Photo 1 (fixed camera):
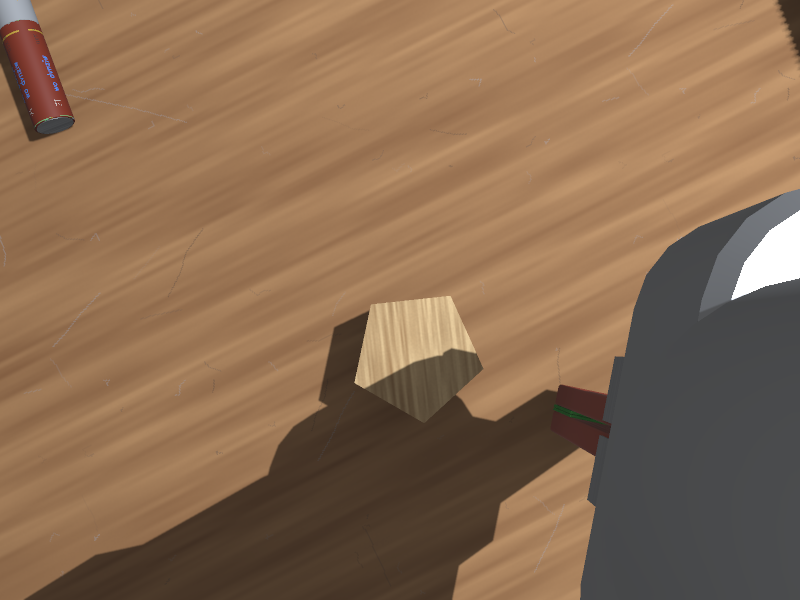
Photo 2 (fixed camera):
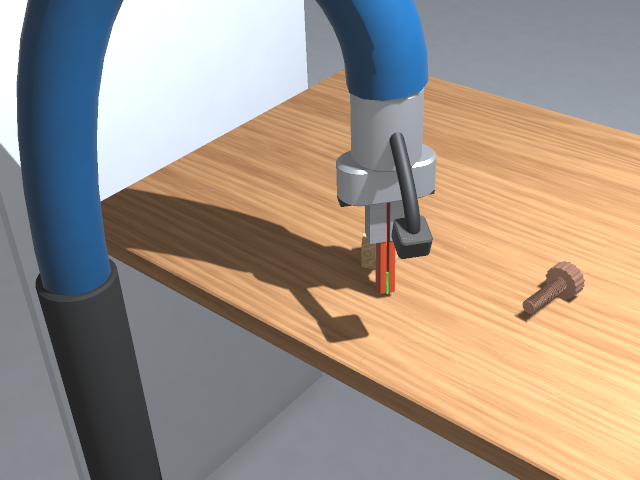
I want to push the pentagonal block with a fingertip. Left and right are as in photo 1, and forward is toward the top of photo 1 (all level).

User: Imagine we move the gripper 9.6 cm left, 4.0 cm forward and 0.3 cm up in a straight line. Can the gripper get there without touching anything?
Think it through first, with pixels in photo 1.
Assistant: Path of the gripper's tip: (578, 412) to (308, 299)
Height above the table: 0.7 cm to 1.0 cm
After 3.1 cm, a finger hits the pentagonal block at (476, 366).
Answer: No
